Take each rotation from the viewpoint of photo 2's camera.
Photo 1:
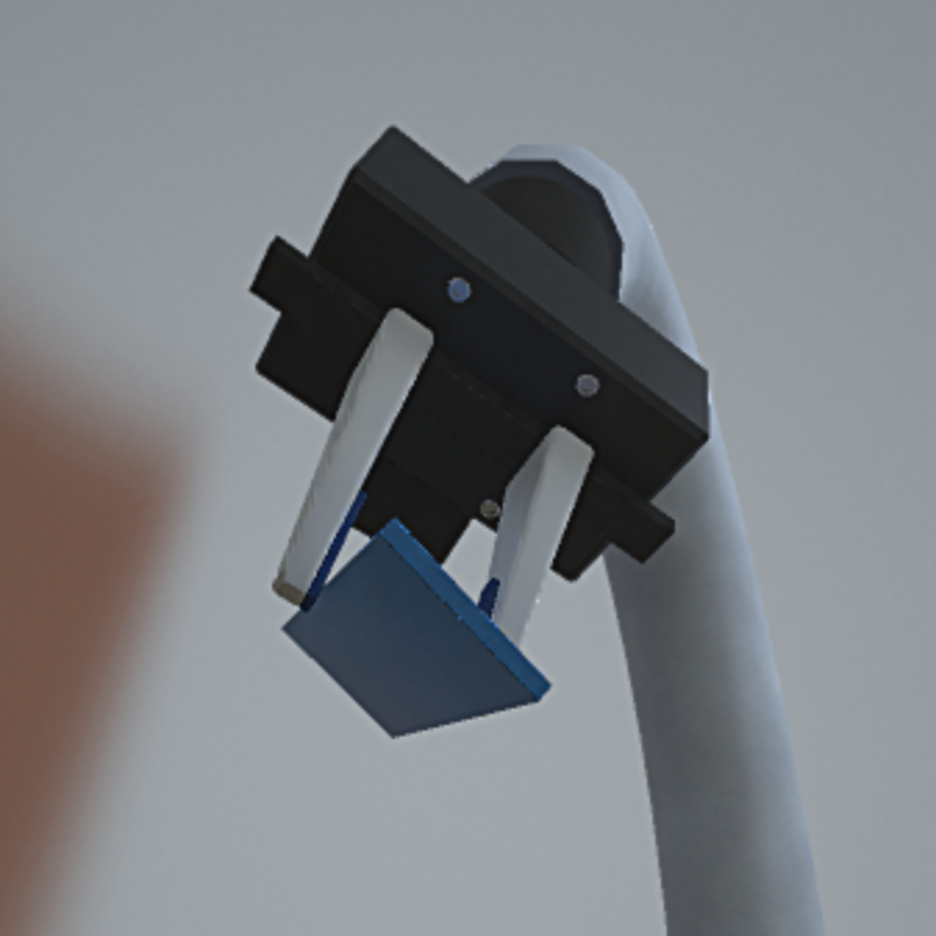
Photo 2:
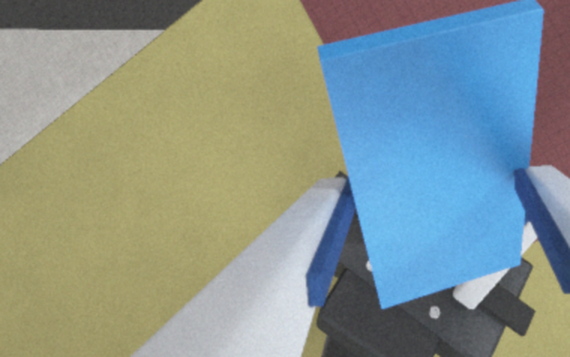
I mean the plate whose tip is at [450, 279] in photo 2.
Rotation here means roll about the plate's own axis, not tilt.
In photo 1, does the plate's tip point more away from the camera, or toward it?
Toward
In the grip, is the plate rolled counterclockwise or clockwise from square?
Counterclockwise
